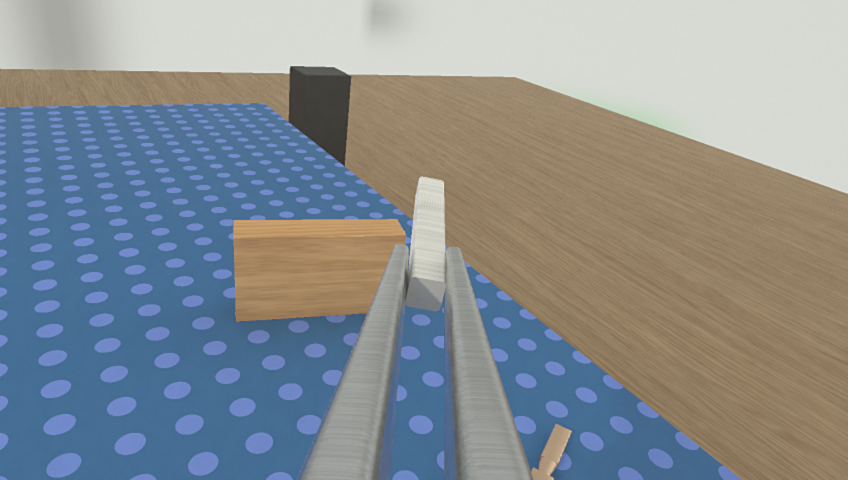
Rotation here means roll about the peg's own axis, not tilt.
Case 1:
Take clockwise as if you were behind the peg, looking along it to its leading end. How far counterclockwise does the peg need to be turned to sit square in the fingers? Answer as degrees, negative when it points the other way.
9

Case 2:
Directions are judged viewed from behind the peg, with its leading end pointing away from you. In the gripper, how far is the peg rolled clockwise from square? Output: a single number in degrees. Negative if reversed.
9

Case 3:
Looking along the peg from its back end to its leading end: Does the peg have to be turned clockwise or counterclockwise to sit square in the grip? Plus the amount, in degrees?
9° counterclockwise
